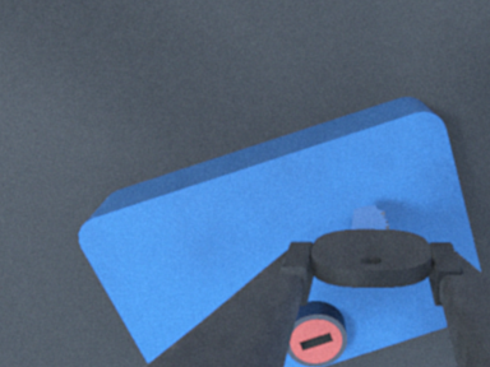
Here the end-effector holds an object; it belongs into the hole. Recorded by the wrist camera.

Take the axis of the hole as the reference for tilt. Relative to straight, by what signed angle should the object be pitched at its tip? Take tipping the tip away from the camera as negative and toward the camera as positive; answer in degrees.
+5°
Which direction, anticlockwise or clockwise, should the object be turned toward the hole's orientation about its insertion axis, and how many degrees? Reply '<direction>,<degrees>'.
anticlockwise,17
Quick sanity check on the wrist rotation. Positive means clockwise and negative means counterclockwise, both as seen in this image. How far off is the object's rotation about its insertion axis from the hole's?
17°
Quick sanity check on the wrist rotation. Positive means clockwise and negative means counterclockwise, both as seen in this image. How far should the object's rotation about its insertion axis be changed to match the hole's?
-17°
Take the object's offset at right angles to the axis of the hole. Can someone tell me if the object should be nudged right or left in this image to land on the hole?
It should be nudged left.
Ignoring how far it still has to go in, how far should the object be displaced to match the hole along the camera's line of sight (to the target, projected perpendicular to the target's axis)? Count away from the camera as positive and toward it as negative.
+38.9 mm
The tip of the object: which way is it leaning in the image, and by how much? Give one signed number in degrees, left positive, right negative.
-7°
